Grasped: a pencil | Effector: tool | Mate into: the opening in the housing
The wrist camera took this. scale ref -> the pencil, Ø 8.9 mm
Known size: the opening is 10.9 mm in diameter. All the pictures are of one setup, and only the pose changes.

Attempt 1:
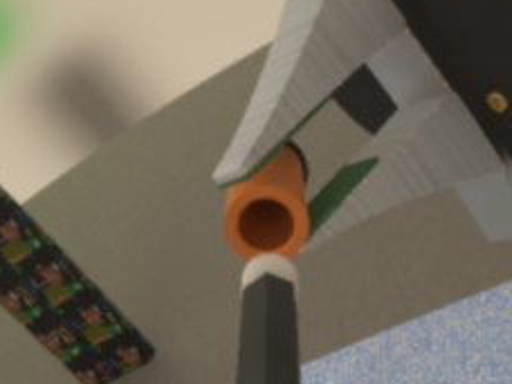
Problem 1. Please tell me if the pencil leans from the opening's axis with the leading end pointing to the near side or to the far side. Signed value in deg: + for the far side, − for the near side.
0

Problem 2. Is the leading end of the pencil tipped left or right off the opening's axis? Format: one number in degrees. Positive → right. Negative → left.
0

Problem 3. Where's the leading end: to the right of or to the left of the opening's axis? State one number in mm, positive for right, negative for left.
0.9

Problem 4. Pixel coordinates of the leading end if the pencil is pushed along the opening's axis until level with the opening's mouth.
[270, 226]

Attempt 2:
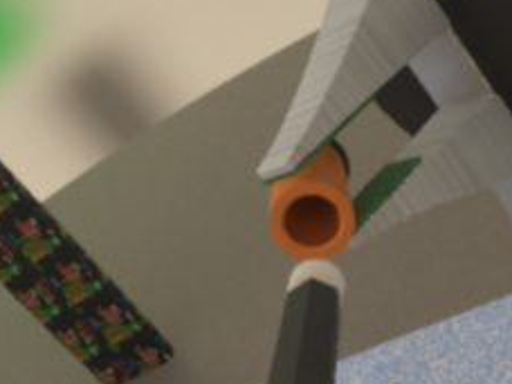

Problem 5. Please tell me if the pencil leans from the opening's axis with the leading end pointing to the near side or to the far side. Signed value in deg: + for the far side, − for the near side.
1

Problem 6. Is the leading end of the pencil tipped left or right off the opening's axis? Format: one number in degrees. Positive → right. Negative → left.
5

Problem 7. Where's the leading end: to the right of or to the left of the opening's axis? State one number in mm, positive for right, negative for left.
0.3

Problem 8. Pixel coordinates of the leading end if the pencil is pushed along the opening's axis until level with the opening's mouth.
[314, 230]

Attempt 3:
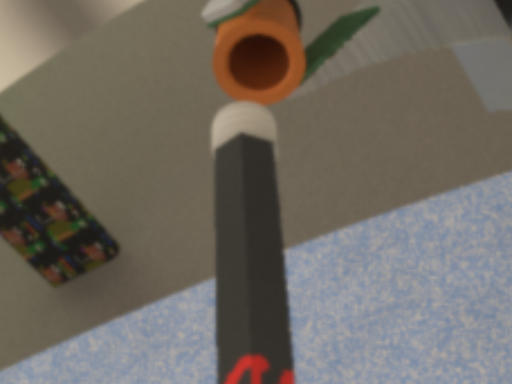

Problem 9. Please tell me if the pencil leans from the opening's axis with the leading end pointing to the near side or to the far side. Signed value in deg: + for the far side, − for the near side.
-15

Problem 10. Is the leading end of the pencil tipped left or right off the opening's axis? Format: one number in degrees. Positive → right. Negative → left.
-2

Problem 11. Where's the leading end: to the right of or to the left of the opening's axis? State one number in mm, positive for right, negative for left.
-2.3

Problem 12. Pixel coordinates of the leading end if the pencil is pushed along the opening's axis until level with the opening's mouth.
[246, 68]

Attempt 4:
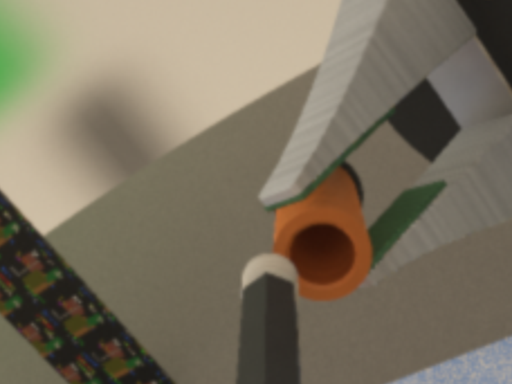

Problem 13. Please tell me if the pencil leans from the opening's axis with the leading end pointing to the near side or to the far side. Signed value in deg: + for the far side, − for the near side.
-3

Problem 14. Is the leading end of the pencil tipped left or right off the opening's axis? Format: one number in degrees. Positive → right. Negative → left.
-2

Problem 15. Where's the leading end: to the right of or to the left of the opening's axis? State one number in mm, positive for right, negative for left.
-8.5

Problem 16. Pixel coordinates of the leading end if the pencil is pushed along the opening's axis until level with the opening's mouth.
[270, 272]

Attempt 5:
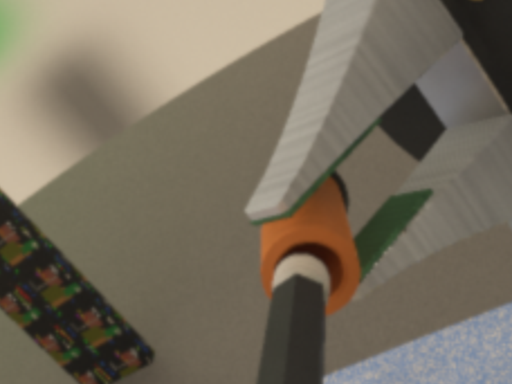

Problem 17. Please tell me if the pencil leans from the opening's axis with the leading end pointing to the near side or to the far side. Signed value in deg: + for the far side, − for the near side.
1

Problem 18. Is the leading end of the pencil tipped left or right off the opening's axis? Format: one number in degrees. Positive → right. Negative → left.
4

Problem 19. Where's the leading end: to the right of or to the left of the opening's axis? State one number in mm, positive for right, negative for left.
-1.5

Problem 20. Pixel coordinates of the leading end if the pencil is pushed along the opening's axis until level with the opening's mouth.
[301, 276]

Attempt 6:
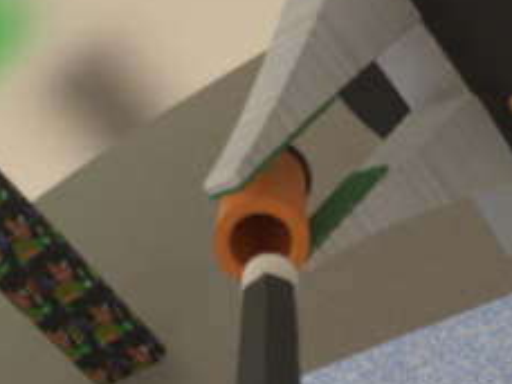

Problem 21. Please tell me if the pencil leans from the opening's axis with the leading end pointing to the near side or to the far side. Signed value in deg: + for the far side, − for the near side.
0

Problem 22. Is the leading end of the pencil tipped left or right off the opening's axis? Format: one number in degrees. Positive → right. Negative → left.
-1

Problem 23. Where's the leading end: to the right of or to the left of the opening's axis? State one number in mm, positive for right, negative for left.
1.9

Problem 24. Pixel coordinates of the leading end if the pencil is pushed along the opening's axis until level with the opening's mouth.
[271, 258]

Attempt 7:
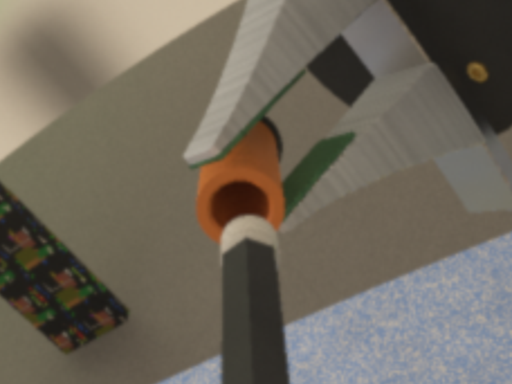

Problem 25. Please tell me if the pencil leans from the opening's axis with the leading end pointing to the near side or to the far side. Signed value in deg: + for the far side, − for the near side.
-2

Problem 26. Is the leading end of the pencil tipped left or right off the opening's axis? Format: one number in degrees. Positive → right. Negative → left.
-1

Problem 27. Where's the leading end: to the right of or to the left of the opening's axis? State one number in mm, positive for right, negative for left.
1.4

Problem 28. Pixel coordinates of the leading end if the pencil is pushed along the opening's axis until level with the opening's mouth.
[248, 192]

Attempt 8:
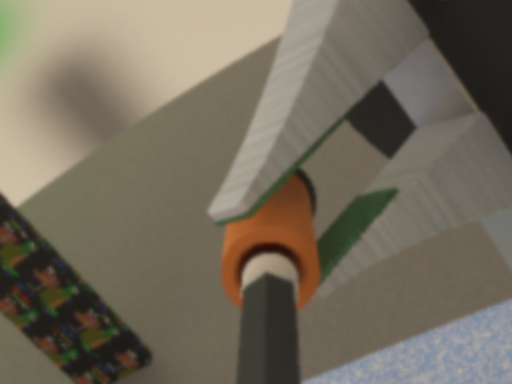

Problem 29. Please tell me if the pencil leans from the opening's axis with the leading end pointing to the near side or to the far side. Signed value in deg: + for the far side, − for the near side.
0

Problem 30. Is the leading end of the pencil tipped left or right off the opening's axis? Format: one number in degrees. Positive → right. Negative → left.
0

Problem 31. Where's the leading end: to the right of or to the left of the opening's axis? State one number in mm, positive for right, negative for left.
0.0

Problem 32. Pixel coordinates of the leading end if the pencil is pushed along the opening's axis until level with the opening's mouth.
[270, 274]
